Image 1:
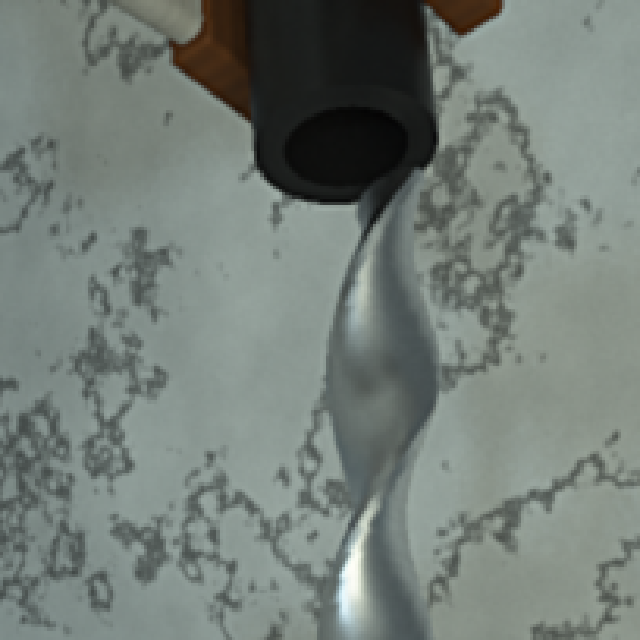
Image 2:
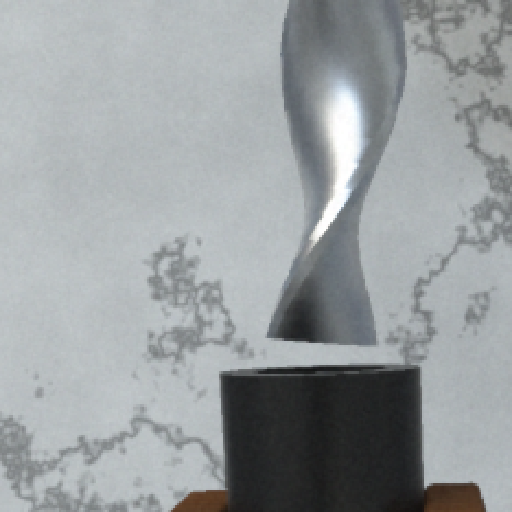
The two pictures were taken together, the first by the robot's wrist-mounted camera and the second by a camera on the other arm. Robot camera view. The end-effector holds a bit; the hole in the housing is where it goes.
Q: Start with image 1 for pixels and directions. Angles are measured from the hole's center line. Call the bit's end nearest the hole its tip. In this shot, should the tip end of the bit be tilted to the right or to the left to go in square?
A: It should be tilted to the left.
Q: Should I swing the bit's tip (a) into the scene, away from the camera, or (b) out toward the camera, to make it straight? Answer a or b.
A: a
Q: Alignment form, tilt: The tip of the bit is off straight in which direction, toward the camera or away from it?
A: The tip is off straight by 3° toward the camera.
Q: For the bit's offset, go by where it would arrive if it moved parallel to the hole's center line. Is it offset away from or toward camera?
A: Away
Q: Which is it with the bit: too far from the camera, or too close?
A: Too far from the camera, 6 mm.
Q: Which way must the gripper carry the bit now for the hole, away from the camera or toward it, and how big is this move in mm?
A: Toward the camera, 6 mm.
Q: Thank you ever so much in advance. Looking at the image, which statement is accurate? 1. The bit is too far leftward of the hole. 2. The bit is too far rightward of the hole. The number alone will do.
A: 2
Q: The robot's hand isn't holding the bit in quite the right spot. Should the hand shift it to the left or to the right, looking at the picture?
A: It should shift it to the left.
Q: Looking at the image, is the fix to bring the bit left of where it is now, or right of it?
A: The fix is to bring it left.
